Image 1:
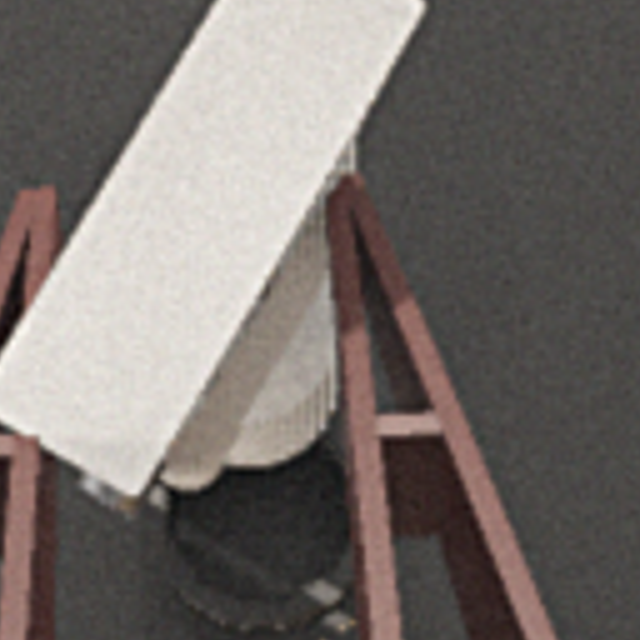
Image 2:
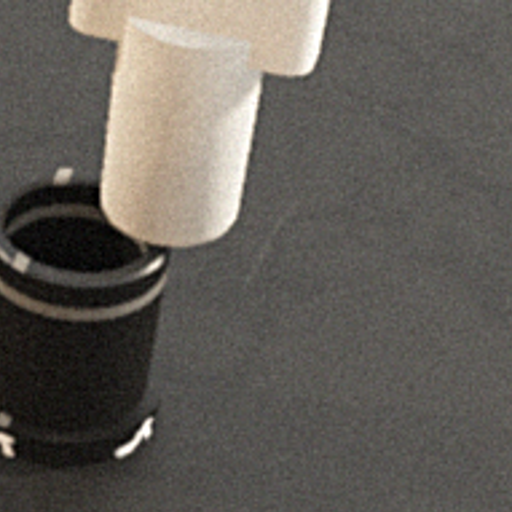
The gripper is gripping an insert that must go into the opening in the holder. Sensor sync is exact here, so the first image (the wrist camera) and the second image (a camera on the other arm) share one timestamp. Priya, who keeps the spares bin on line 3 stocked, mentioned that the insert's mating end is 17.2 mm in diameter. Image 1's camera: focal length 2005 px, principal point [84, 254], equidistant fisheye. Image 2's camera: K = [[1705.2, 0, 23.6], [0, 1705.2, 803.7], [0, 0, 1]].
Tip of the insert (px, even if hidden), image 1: [251, 379]
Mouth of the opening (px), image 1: [261, 502]
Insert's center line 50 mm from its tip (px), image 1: [219, 256]
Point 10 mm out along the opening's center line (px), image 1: [261, 489]
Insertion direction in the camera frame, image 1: [0.09, 0.24, 0.97]
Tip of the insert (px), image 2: [168, 208]
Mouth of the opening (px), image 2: [78, 224]
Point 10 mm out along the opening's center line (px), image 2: [86, 152]
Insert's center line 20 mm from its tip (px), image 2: [190, 56]
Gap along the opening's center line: 0.5 mm
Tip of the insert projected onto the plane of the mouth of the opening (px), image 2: [167, 211]
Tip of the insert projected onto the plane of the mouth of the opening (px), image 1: [251, 380]
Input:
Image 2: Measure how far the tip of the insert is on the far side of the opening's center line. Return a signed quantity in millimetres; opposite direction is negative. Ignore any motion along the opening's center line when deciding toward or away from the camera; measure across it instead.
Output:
5.2
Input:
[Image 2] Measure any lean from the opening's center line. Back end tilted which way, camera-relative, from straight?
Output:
Away from the camera.
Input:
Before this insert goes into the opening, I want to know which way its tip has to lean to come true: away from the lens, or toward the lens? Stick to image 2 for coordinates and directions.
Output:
Away from the lens
